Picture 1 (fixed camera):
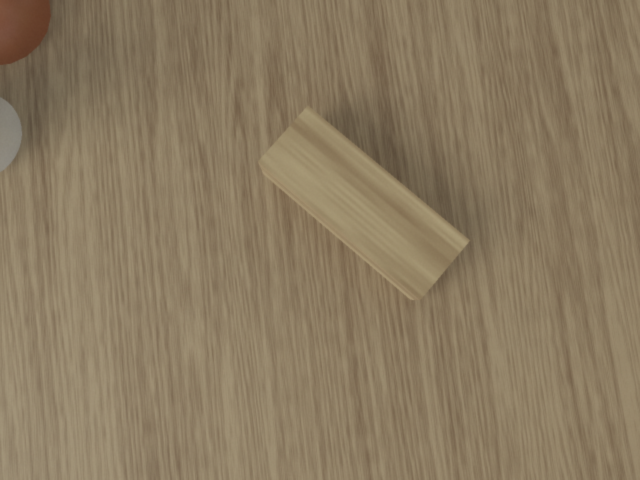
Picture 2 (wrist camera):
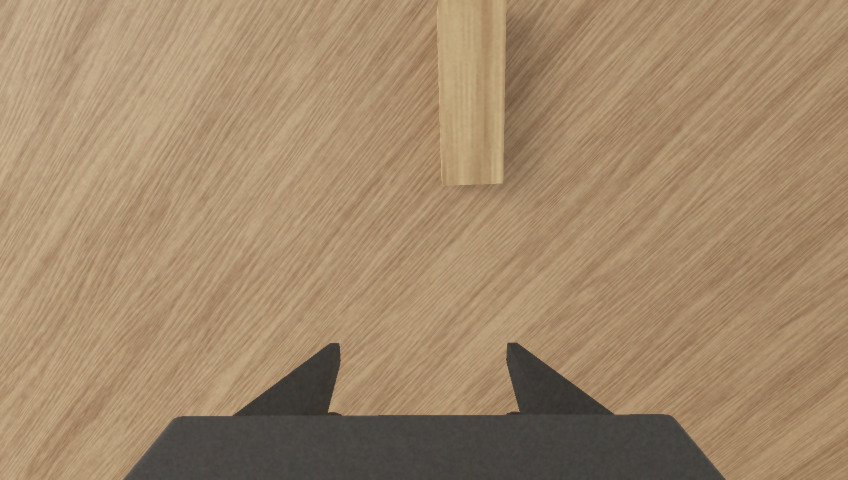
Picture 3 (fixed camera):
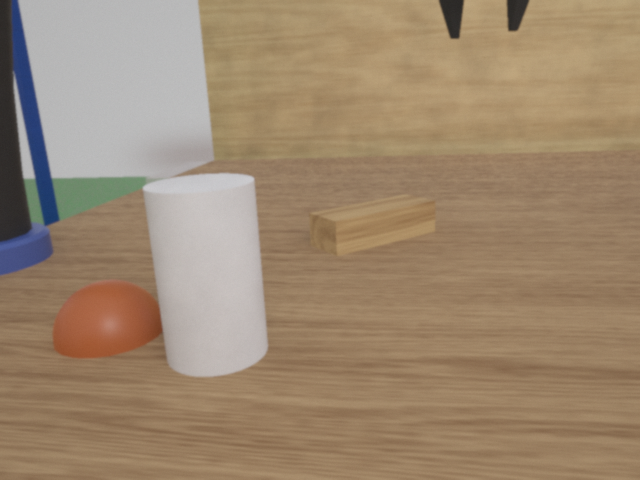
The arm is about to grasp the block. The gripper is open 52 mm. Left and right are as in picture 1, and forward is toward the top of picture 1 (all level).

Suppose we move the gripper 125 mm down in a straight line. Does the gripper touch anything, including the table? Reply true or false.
false
